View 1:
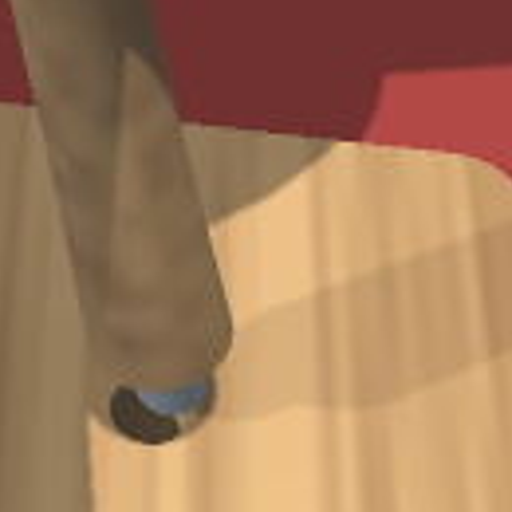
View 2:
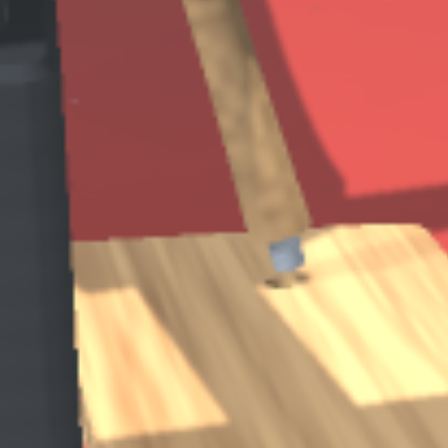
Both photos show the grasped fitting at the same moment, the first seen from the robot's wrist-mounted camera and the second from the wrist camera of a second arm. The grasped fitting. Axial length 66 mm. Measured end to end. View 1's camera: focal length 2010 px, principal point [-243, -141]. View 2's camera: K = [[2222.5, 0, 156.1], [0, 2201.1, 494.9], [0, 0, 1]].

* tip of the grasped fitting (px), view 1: [173, 390]
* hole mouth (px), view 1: [147, 411]
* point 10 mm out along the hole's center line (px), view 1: [167, 307]
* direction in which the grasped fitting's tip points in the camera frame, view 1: [0.27, 0.80, 0.54]
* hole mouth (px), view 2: [282, 283]
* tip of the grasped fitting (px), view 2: [291, 267]
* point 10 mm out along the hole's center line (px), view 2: [282, 208]
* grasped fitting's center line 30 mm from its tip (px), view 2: [223, 43]
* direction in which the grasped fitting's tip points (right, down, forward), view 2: [0.30, 0.89, 0.35]
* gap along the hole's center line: 2.0 mm
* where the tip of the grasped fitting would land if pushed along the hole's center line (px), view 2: [291, 281]
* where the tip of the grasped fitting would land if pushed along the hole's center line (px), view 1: [169, 410]
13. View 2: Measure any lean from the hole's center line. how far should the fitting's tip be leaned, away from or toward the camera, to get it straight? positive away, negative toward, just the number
+2°
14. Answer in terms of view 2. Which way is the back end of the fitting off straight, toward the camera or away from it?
Away from the camera, by 2°.
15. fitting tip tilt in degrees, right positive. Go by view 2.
16
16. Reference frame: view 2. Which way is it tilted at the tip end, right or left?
right
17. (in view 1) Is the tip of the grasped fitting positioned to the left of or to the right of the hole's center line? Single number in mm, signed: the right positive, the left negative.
+1.2
